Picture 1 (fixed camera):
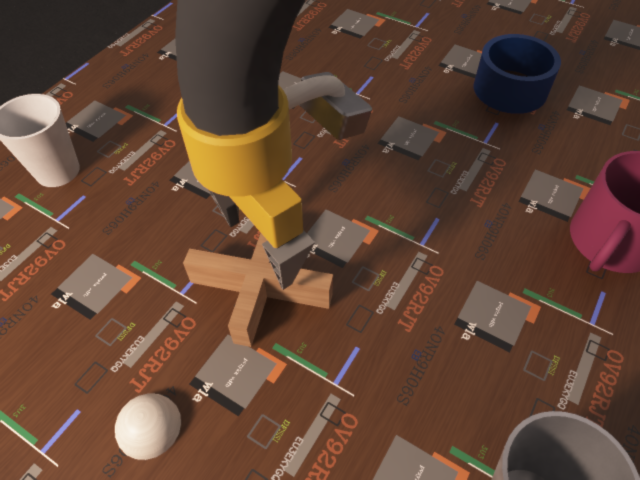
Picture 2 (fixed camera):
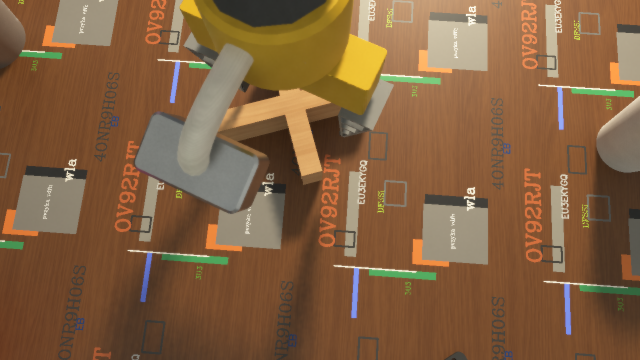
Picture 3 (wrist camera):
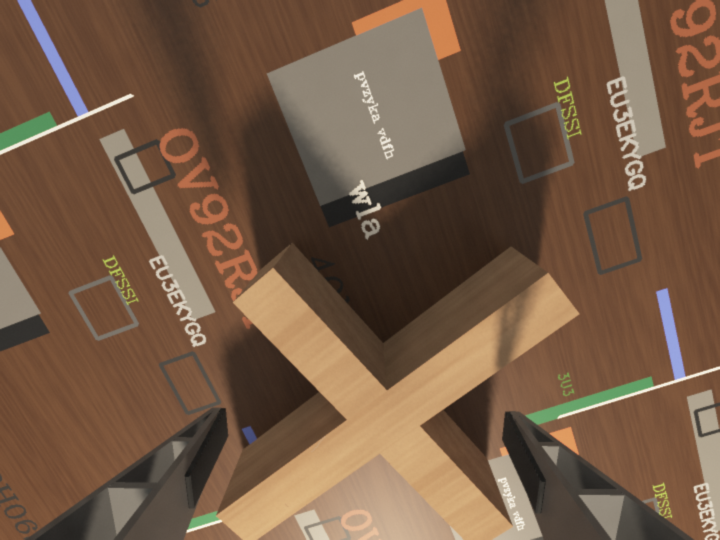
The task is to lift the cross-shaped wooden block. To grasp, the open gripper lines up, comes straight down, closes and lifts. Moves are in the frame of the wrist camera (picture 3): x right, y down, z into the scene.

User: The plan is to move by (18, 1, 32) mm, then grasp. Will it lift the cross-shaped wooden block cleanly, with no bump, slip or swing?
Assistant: Yes.
